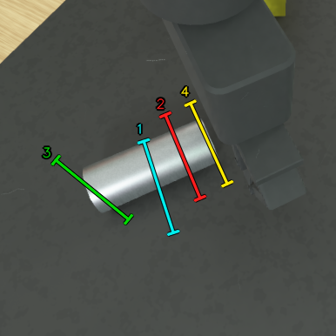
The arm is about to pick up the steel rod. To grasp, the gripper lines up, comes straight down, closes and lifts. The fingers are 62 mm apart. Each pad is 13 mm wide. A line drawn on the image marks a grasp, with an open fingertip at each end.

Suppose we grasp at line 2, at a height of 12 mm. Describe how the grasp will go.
It's held firmly, and lifts cleanly.
